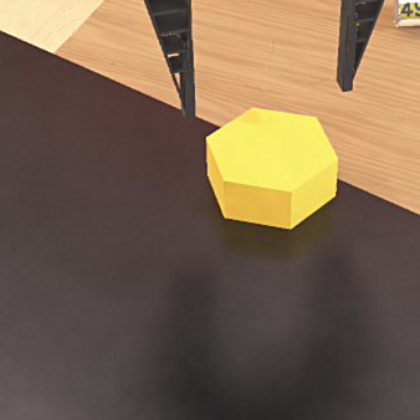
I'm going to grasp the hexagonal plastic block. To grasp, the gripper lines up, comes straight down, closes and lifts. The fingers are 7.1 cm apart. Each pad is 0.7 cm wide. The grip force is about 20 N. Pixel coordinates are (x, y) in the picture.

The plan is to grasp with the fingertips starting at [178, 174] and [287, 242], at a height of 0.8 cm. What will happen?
A finger catches its edge, and pushes it aside.
